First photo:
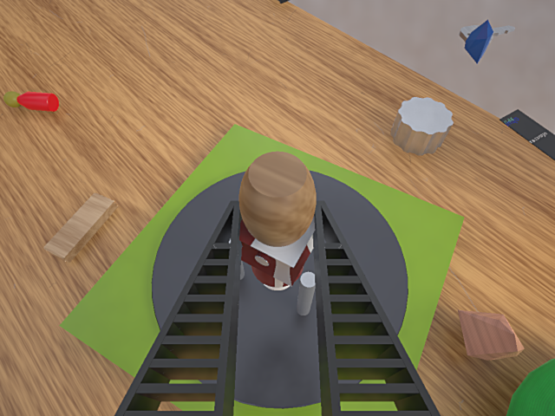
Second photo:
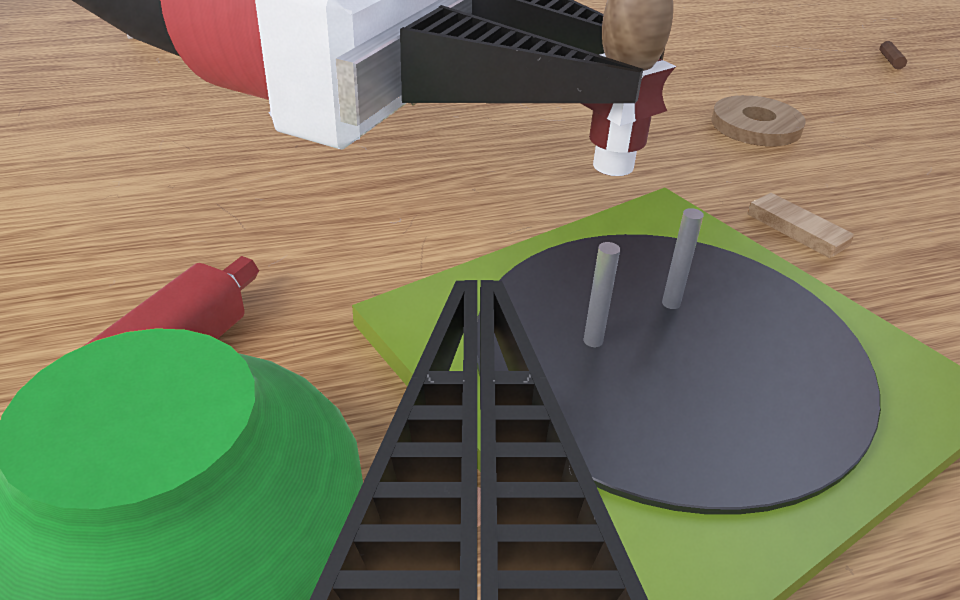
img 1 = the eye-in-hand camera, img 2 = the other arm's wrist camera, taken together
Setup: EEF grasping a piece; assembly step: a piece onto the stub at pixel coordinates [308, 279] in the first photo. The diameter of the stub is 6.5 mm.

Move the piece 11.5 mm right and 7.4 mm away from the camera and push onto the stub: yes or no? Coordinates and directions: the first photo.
Yes. It's already straight, so go ahead.
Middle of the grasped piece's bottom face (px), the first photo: (277, 273)
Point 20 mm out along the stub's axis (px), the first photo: (312, 257)
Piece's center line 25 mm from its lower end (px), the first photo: (277, 238)
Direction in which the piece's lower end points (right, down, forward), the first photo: [0.00, 0.55, 0.84]
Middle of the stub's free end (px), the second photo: (609, 248)
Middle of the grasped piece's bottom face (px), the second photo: (613, 166)
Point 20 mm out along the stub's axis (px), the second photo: (619, 190)
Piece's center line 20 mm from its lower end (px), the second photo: (623, 104)
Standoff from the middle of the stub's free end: 20.2 mm
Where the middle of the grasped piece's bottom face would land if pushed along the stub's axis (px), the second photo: (603, 223)
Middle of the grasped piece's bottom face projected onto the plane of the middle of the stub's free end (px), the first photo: (277, 294)
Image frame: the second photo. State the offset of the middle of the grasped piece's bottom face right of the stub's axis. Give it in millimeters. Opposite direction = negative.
-3.0
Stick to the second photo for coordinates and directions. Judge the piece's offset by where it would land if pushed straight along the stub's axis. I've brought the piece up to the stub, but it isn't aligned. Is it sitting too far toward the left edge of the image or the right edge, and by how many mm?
The left edge, 3.0 mm
